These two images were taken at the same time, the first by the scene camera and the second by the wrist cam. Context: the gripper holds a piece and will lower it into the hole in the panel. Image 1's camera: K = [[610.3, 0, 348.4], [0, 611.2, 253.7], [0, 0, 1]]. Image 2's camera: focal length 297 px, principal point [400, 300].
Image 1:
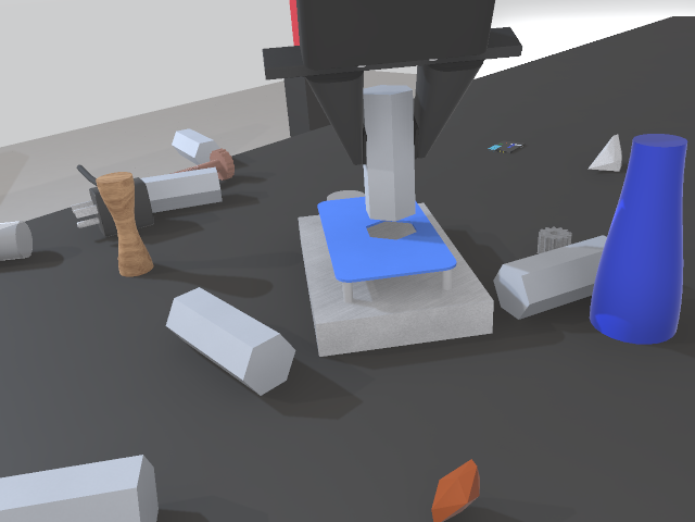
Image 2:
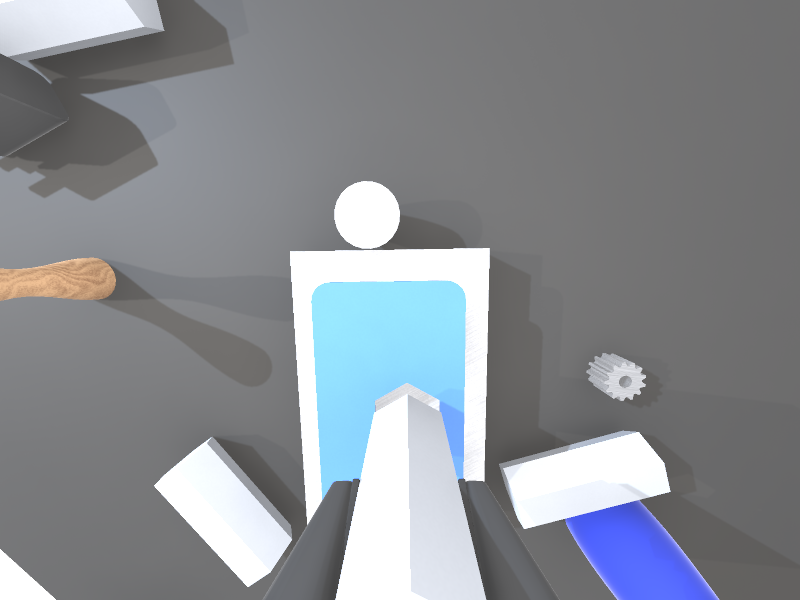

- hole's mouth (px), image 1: [391, 228]
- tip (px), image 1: [390, 211]
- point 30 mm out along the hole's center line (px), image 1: [389, 180]
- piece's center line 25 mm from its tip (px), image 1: [388, 170]
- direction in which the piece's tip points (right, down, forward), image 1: [0.07, 0.90, 0.43]
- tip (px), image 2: [407, 430]
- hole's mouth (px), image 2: [407, 418]
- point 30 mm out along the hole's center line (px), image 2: [408, 466]
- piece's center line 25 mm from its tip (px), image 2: [408, 476]
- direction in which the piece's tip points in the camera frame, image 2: [0.02, -0.13, 0.99]
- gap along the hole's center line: 10.5 mm
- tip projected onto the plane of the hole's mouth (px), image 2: [407, 416]
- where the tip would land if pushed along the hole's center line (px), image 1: [391, 228]
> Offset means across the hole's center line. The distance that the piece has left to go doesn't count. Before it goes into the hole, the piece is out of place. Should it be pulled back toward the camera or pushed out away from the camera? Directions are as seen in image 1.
Pulled back
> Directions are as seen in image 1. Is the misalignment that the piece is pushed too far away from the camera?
Yes
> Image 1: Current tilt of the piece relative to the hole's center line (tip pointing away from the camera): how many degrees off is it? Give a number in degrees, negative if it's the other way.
-0.3
